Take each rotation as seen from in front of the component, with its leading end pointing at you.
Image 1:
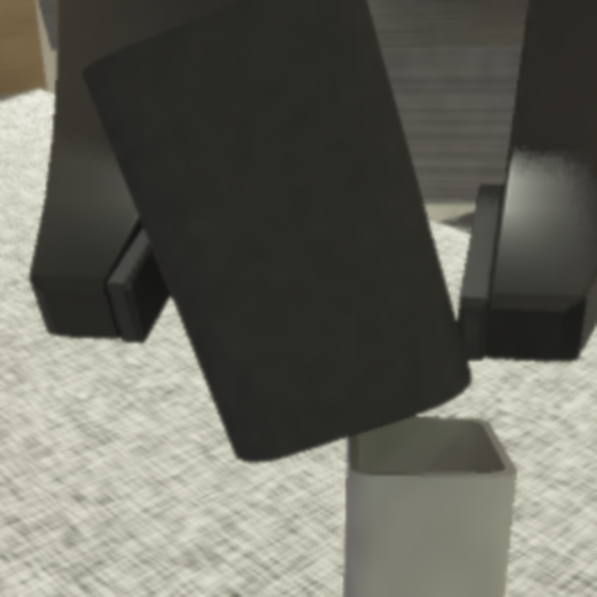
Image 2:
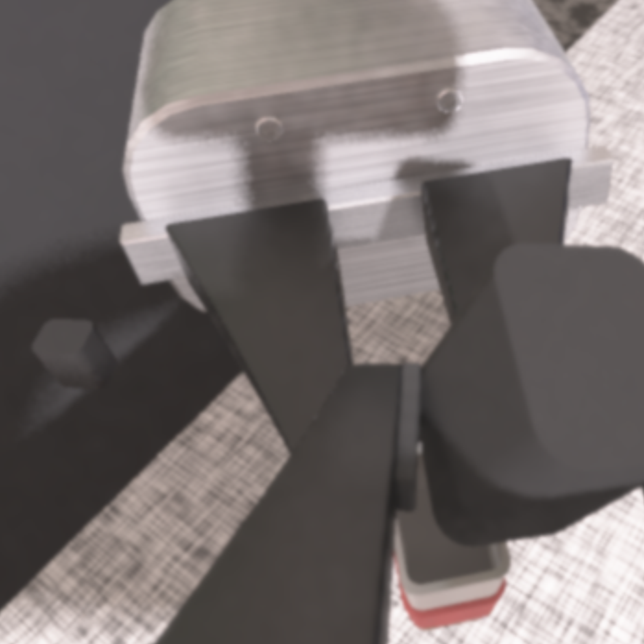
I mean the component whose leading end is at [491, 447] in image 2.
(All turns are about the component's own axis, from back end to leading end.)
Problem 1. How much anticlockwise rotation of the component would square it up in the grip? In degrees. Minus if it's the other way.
+12

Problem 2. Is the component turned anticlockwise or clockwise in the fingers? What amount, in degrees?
Clockwise, 12°

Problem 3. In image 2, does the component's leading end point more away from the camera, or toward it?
Away
